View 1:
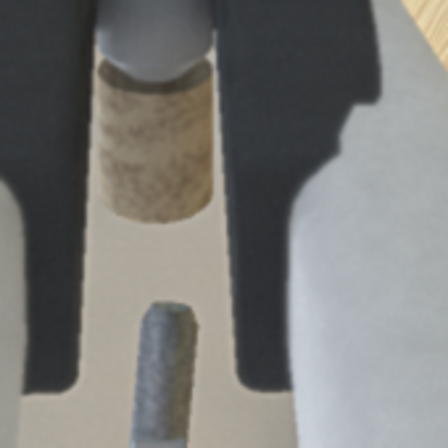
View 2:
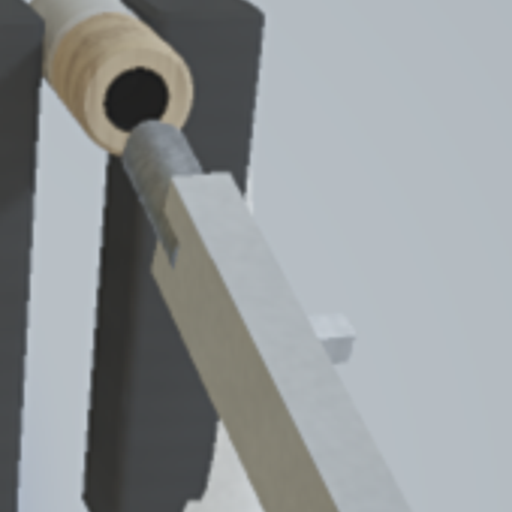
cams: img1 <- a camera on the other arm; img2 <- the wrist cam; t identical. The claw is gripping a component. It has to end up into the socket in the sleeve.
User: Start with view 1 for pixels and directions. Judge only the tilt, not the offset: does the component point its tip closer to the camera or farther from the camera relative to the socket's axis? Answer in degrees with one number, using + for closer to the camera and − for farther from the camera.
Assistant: -19
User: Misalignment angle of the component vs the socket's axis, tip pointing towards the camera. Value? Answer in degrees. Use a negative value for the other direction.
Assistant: -19
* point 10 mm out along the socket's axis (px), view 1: (157, 333)
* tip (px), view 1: (171, 306)
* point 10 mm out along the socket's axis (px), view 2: (174, 141)
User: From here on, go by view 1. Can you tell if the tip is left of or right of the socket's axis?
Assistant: right
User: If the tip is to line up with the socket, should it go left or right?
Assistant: left
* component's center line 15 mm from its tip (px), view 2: (226, 296)
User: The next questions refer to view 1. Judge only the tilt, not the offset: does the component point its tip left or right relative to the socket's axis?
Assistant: right
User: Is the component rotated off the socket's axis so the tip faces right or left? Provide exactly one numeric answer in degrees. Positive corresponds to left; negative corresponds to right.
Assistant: -6
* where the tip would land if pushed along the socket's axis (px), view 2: (120, 108)
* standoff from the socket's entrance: 8 mm
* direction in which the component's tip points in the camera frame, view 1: [0.09, -1.00, 0.02]
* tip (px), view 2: (148, 139)
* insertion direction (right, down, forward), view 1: [0.00, -0.95, -0.32]
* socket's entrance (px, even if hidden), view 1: (156, 199)
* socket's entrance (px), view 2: (136, 100)
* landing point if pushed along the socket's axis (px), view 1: (170, 202)
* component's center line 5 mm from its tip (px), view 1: (164, 381)
